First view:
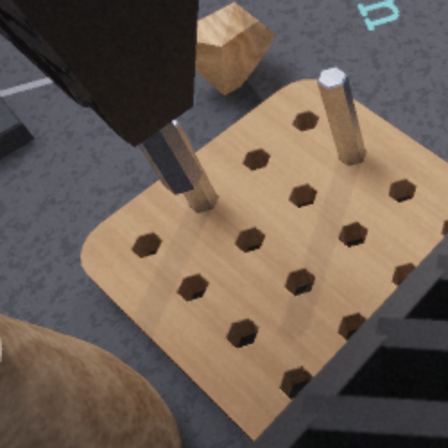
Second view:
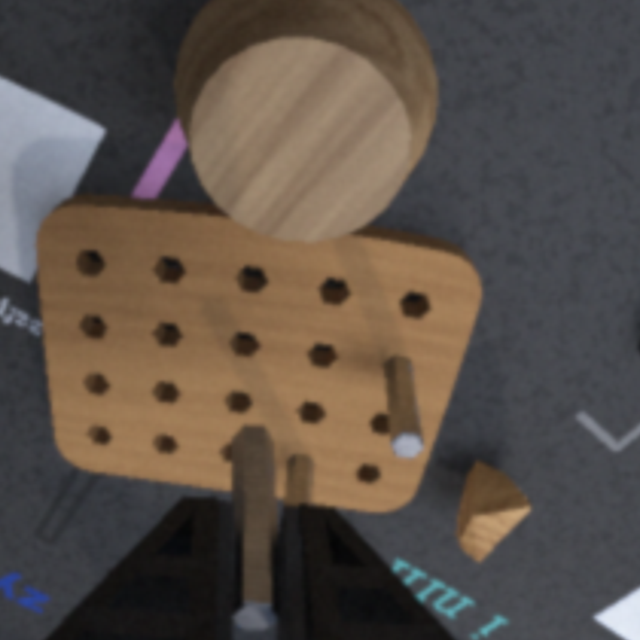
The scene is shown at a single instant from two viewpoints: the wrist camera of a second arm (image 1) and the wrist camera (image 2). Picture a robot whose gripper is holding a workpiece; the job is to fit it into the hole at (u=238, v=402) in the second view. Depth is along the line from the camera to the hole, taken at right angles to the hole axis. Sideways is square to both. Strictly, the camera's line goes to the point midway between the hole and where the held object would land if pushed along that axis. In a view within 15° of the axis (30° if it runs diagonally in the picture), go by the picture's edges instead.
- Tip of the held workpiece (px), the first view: (184, 181)
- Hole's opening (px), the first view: (353, 234)
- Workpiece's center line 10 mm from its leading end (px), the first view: (159, 141)
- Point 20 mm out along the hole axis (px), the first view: (336, 181)
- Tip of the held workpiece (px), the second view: (253, 437)
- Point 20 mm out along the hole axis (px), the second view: (227, 459)
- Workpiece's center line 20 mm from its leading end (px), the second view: (254, 531)
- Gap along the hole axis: 41.9 mm
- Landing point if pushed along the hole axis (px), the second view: (272, 309)
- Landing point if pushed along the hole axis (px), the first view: (251, 298)

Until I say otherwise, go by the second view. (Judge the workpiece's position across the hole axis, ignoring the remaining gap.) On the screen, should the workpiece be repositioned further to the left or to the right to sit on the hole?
It should be repositioned further to the left.

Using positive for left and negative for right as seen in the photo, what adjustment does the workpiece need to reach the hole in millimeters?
+3.9 mm

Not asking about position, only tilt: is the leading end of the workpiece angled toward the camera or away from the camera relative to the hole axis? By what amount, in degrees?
0.4° toward

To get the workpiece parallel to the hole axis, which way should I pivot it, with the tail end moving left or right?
Left

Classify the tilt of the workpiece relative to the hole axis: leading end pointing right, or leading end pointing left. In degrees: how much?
6.4° left

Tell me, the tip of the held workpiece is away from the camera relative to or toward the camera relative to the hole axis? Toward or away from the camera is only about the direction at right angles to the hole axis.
Toward

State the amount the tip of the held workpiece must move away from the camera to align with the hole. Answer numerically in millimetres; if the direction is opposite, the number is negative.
25.7

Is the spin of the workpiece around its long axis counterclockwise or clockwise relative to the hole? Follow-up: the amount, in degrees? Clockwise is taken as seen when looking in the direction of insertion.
0.0°

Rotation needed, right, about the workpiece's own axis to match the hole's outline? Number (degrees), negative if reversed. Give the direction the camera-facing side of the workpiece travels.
0.0
